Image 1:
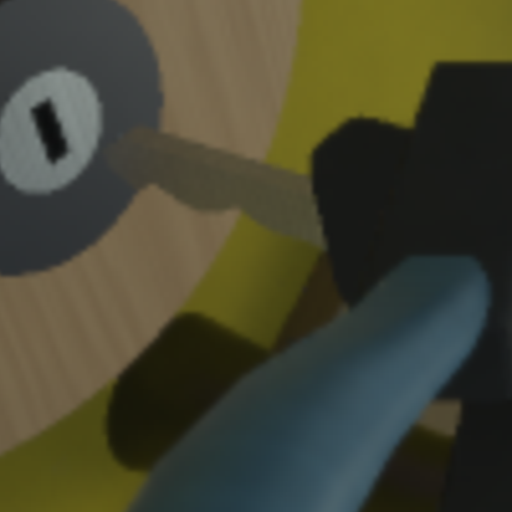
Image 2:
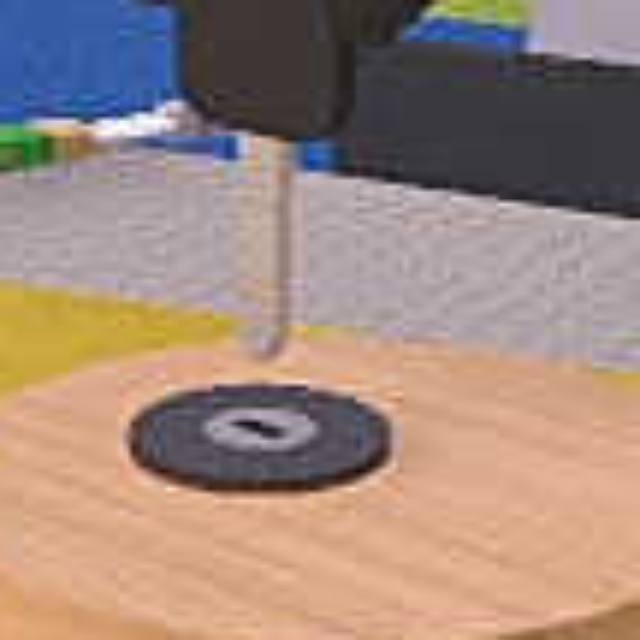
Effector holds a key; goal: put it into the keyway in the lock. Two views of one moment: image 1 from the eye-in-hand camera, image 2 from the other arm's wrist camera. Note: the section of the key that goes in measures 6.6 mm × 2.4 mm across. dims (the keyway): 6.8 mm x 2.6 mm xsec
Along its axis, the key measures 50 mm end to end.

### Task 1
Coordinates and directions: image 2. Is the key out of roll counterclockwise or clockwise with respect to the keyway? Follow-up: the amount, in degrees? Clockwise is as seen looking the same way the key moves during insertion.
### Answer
0.0 degrees
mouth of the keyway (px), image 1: (50, 131)
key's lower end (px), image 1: (114, 151)
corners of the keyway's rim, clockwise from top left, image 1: (29, 110), (50, 96), (69, 152), (50, 166)
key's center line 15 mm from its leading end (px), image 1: (237, 189)
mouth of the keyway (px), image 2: (260, 428)
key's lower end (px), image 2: (260, 358)
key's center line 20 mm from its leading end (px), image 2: (262, 185)
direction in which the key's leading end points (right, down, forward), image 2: [-0.01, 0.95, 0.30]
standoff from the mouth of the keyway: 8.4 mm
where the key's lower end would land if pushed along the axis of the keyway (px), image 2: (260, 428)
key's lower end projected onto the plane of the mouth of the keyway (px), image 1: (50, 131)
